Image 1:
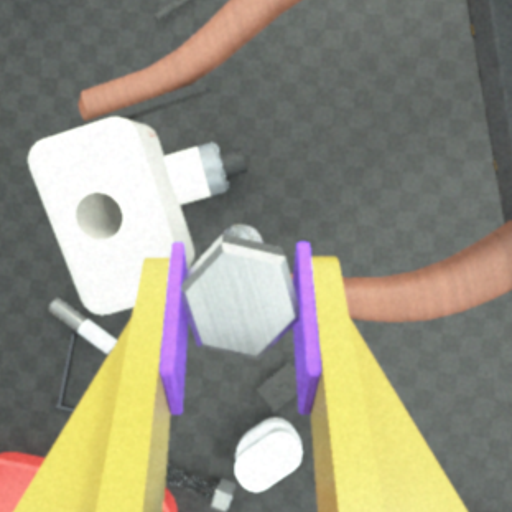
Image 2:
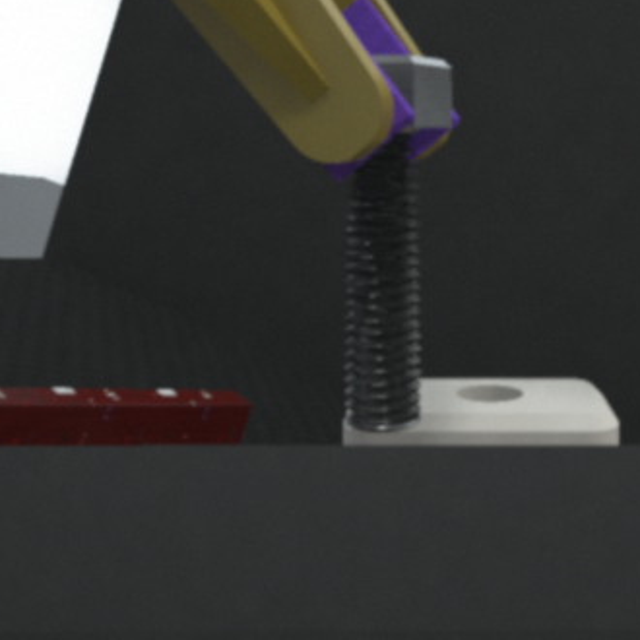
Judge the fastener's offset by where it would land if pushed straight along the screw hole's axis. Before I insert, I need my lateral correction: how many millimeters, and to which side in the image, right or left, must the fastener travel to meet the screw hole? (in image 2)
15.1 mm, right
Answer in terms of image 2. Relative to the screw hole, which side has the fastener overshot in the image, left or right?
Left
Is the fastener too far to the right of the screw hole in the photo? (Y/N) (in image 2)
N
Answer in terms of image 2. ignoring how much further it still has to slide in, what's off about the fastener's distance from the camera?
it's too close
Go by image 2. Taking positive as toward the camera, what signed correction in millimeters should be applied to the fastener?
-28.3 mm
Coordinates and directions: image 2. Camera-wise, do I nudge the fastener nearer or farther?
farther
